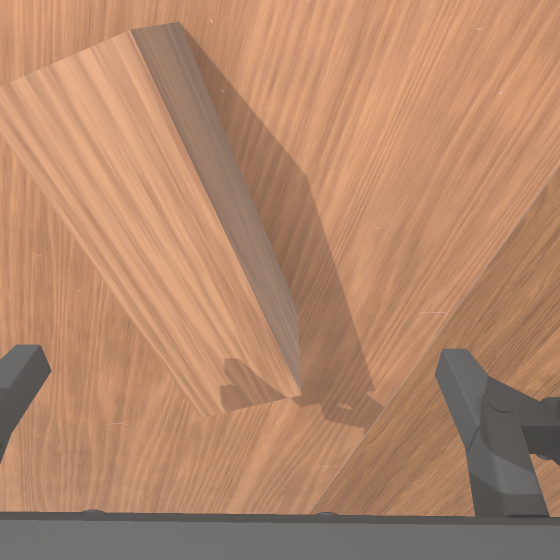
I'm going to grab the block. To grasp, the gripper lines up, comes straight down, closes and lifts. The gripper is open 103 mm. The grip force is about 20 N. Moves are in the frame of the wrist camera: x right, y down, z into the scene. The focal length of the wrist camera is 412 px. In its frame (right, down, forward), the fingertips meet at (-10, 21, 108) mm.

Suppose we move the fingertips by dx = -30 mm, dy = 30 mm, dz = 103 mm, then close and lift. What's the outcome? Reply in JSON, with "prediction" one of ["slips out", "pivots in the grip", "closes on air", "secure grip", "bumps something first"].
{"prediction": "slips out"}

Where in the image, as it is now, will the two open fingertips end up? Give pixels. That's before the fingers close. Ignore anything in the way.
(102, 379) and (303, 381)

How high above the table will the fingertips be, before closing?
47 mm

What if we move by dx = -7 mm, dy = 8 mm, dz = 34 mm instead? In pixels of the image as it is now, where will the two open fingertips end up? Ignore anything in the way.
(81, 364) and (379, 367)

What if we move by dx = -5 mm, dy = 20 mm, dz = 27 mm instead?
(76, 404) and (390, 407)

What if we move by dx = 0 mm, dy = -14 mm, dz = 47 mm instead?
(117, 298) and (390, 301)

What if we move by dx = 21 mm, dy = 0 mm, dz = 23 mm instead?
(154, 344) and (477, 347)

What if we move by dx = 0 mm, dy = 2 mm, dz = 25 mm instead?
(90, 350) and (408, 353)

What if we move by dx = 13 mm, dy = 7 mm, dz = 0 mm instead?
(95, 383) and (487, 387)
